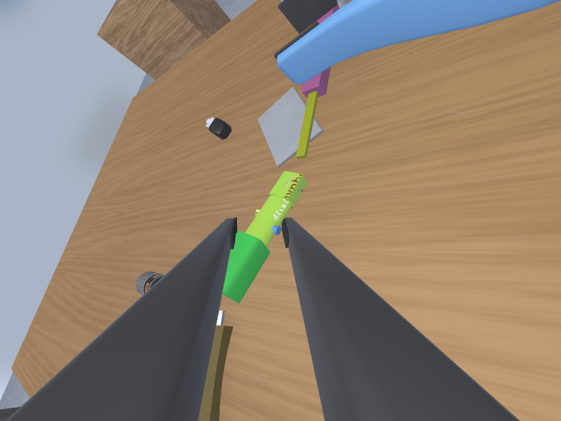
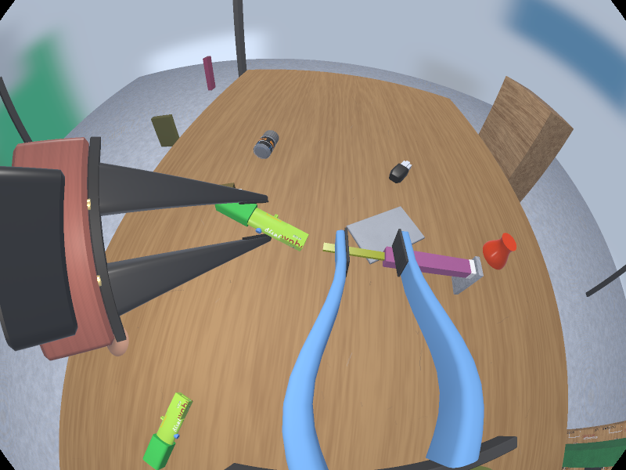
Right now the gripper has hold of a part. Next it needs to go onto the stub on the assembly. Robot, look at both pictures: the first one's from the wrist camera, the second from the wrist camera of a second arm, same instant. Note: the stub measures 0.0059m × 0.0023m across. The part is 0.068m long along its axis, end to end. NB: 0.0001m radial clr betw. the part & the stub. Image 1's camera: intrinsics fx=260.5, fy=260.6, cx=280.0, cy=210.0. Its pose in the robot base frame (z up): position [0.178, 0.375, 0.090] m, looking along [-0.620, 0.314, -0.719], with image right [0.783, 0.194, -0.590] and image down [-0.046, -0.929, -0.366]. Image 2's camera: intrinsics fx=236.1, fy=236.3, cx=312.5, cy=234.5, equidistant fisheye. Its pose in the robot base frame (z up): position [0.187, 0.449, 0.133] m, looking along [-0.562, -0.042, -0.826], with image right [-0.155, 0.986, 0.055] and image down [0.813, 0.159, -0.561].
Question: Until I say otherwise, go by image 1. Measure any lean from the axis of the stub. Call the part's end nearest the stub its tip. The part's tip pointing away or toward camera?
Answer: away
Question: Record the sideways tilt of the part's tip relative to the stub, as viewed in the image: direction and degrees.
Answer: Right, 18.8°
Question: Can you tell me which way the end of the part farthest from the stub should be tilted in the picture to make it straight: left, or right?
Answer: Right
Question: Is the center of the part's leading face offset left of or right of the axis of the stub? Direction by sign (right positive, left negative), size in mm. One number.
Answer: -0.6
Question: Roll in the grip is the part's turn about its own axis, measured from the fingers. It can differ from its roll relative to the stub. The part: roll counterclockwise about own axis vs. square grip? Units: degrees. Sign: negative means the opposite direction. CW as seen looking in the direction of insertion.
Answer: 27.3
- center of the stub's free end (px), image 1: (301, 157)
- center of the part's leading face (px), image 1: (295, 177)
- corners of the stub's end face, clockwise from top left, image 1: (295, 157), (304, 155), (306, 157), (297, 159)
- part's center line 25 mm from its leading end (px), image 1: (272, 214)
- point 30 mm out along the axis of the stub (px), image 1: (291, 207)
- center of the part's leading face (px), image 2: (304, 243)
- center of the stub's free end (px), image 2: (323, 246)
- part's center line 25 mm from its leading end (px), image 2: (272, 226)
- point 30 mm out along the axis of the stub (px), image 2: (282, 240)
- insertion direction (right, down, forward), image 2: [0.99, 0.16, -0.04]
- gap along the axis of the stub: 13.5 mm
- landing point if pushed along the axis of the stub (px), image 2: (323, 246)
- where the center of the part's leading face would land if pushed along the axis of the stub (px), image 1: (300, 155)
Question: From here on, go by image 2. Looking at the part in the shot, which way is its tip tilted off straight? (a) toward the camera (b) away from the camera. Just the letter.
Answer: b
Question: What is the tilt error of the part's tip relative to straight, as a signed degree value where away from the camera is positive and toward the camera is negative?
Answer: +8.9°
